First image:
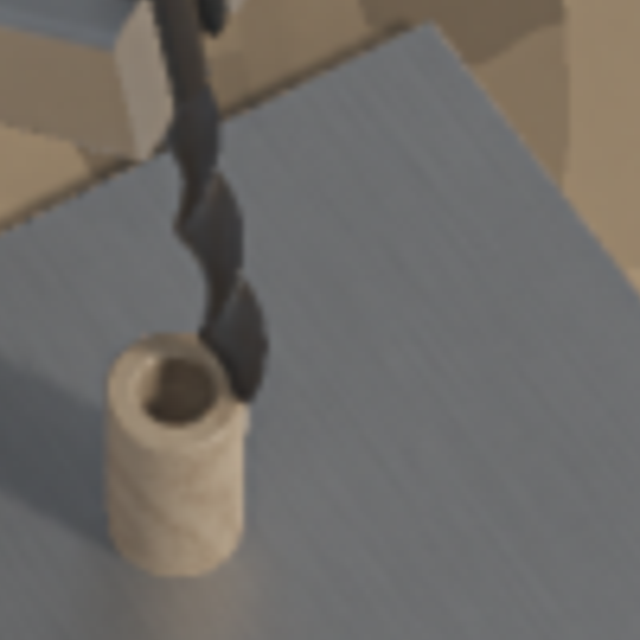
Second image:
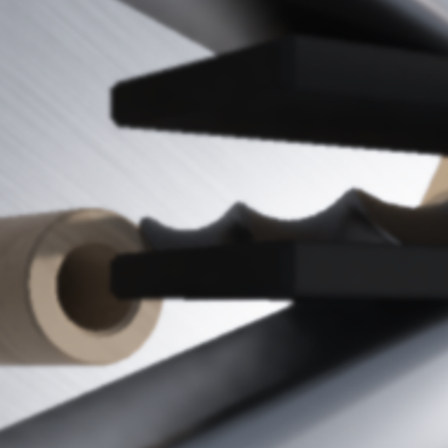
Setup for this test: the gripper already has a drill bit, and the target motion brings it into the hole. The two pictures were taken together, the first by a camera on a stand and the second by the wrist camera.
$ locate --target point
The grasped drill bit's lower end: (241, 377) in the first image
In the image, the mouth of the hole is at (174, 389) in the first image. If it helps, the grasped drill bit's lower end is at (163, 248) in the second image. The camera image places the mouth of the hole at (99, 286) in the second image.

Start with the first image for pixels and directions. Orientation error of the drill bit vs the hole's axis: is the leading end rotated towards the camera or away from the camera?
towards
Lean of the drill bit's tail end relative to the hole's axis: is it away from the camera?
yes
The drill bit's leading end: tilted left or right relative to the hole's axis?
right
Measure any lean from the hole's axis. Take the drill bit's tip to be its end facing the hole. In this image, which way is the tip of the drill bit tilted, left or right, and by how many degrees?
Right, 7.8 degrees
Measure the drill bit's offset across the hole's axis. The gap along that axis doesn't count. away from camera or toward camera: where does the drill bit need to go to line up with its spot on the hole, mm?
toward camera, 0.6 mm
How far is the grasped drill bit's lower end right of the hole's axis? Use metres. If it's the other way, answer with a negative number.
+0.0066
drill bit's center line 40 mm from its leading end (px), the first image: (186, 132)
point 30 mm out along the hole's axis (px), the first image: (174, 221)
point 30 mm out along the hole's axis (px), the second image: (327, 274)
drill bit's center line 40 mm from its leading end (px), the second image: (427, 226)
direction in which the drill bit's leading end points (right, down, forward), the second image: [-0.67, 0.00, 0.74]
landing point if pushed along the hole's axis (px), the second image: (154, 249)
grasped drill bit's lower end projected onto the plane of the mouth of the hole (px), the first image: (241, 385)
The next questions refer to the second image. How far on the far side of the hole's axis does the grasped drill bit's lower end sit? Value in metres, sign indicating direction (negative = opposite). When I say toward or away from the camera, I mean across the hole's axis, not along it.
+0.0059
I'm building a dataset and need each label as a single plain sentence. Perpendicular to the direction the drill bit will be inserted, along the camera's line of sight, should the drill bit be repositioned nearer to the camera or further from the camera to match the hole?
It should be repositioned nearer to the camera.
